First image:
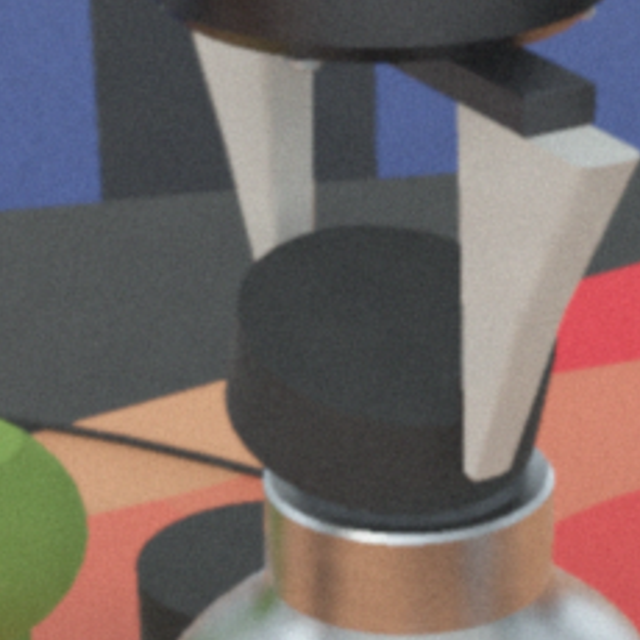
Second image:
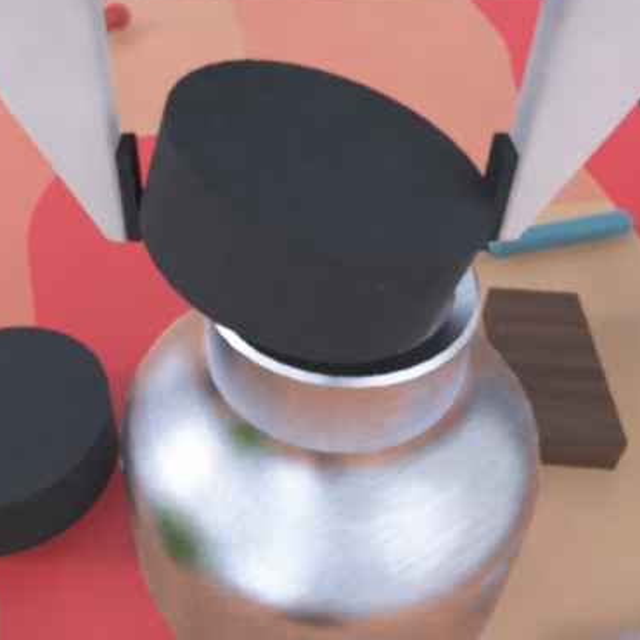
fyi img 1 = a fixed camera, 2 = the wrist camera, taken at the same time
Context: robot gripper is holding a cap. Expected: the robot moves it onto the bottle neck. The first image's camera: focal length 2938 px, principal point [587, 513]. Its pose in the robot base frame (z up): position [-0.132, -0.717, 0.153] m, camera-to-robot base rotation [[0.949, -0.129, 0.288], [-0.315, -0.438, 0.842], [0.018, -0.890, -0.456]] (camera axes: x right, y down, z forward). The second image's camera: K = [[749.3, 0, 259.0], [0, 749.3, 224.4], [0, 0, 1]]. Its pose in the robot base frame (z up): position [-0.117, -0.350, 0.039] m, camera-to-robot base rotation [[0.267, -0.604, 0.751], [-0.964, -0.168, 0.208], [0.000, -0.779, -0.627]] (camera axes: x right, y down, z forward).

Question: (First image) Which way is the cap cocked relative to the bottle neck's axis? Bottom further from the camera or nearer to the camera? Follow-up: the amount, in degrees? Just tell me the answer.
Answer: 14 degrees further

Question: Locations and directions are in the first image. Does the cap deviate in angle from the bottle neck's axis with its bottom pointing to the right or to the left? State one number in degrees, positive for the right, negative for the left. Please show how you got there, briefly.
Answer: Bottom at [381, 411]
10 mm back along its center line: [391, 359]
If it were straight, that would be at [380, 350]
The difference has a component of 10.7 px to the right
At about 6.82 px/mm, that's 10.7 / 6.82 = 1.6 mm
Its tail end leans asin(1.6 / 10) = 9° that way, so its bottom points to the left
=> -9

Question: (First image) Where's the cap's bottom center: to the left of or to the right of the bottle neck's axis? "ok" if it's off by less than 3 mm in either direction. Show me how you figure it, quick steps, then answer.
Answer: Bottom at [381, 411], bottle neck at [409, 471]
Gap along the axis ≈ 6.8 mm
Pushed straight on, it lands at [382, 452]
Its miss has a component of 26.5 px to the left
Scale that way ≈ 6.73 px/mm
Offset = 26.5 / 6.73 = 3.9 mm
=> left

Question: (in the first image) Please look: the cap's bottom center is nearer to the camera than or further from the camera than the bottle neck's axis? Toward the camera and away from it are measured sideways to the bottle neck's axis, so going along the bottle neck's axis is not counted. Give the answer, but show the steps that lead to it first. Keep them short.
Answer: The first image: bottom at [381, 411], bottle neck at [409, 471]
The second image: bottom at [294, 241], bottle neck at [340, 273]
Let g be the gap along the axis, d the offset away from the first image's camera, and s the offset to the right in the first image
s ≈ -3.9 mm
In the first image it looks 8.9 mm out along the axis: 0.9 g + 0.44 d = 8.9
In the second image it looks -7.3 mm across the axis (right is positive): -0.93 d + 0.37 s = -7.3
Solving: g = 6.8 mm, d = 6.3 mm
=> further

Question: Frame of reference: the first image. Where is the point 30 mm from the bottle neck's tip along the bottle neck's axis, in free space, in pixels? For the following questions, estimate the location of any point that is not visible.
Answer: [406, 283]

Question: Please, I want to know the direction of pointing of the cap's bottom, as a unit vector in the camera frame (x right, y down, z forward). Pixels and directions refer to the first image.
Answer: [-0.19, 0.74, 0.64]

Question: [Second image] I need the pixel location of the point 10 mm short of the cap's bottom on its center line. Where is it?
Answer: [316, 188]

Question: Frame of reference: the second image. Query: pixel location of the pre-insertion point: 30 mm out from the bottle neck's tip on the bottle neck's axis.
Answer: [356, 103]

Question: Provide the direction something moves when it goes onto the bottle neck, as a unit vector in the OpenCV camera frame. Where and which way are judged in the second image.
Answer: [0.00, 0.78, 0.63]

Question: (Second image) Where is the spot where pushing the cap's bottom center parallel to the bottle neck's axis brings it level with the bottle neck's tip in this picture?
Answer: [292, 274]

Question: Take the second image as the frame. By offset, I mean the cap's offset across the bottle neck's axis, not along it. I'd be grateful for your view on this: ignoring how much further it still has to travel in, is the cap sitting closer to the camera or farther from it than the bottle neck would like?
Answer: closer

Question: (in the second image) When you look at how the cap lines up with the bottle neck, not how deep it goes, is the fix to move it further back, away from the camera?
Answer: Yes

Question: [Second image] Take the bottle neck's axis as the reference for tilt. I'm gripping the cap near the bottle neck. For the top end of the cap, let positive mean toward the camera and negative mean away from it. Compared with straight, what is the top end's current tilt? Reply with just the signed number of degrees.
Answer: -3

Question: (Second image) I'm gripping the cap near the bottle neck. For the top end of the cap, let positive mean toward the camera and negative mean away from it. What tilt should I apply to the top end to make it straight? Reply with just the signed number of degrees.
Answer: 3
